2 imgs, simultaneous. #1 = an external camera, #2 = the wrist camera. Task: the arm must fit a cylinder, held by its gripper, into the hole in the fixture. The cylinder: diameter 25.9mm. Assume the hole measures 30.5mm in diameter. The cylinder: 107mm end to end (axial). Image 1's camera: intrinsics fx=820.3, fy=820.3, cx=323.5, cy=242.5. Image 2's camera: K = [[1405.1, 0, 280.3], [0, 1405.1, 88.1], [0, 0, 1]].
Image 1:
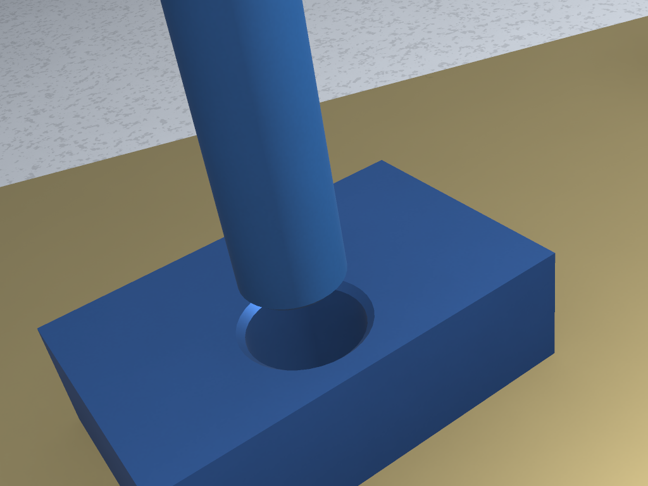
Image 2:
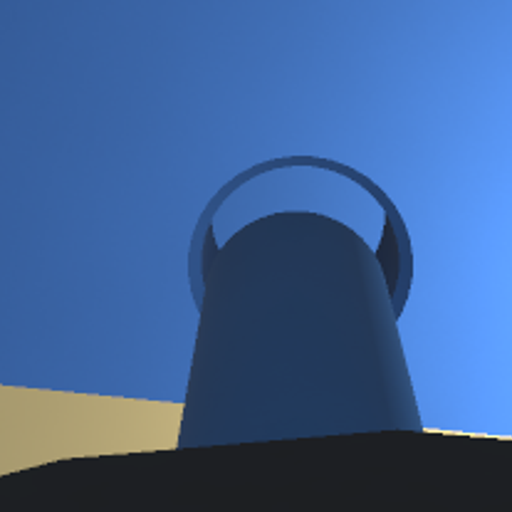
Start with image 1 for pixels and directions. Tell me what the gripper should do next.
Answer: It's lined up and straight, so slide it straight in.
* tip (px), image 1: (293, 280)
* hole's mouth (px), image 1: (304, 320)
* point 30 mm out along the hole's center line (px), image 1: (282, 219)
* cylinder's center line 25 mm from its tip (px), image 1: (273, 189)
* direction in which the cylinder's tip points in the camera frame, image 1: [0.15, 0.81, 0.57]
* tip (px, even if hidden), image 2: (295, 295)
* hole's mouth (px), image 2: (300, 266)
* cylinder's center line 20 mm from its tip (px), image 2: (297, 342)
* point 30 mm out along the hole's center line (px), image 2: (303, 329)
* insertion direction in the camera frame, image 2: [0.00, -0.15, 0.99]
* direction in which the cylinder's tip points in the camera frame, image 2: [0.00, -0.15, 0.99]
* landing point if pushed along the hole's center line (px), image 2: (294, 269)
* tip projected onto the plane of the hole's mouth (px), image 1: (303, 323)
